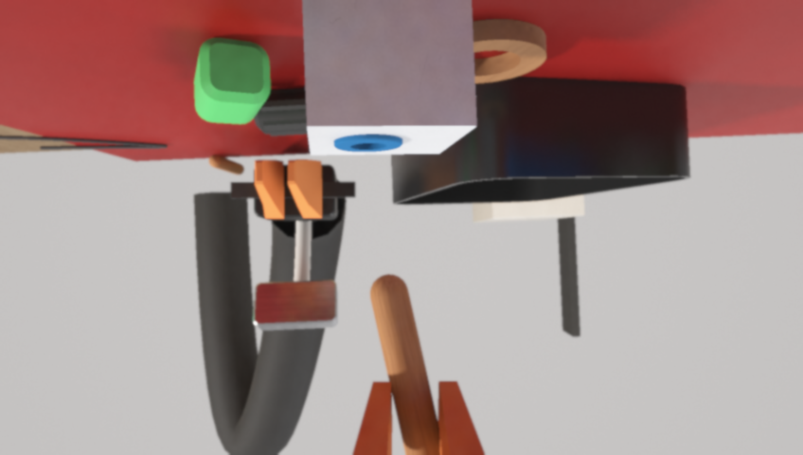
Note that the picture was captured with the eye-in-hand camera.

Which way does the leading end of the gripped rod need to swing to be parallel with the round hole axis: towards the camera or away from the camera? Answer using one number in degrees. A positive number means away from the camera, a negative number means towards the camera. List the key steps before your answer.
Leading end at (385, 275)
30 mm back along its center line: (409, 383)
If it were straight, that would be at (389, 386)
The difference has a component of 0.0 px away from the camera
At about 1.15 px/mm, that's 0.0 / 1.15 = 0.0 mm
Its tail end leans asin(0.0 / 30) = 0° that way
So: 0

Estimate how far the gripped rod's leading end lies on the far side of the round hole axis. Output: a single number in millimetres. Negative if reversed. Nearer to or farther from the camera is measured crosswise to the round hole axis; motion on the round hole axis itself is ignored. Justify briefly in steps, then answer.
Leading end at (385, 275), round hole at (368, 146)
Gap along the axis ≈ 37.0 mm
Pushed straight in, it lands at (379, 138)
Its miss has a component of 7.4 px towards the camera
Scale that way ≈ 0.68 px/mm
Offset = 7.4 / 0.68 = 10.9 mm
So: -10.9

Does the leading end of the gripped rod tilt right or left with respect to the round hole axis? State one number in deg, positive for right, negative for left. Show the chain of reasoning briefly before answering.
Leading end at (385, 275)
30 mm back along its center line: (409, 383)
If it were straight, that would be at (389, 386)
The difference has a component of 20.1 px right
At about 3.7 px/mm, that's 20.1 / 3.7 = 5.4 mm
Its tail end leans asin(5.4 / 30) = 10° that way, so its leading end points left
So: -10

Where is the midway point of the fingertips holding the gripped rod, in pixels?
(415, 401)

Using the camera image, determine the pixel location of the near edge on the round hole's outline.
(368, 143)

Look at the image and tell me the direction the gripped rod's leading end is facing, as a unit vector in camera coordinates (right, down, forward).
[-0.22, -0.98, 0.01]

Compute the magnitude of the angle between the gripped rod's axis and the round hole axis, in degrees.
10
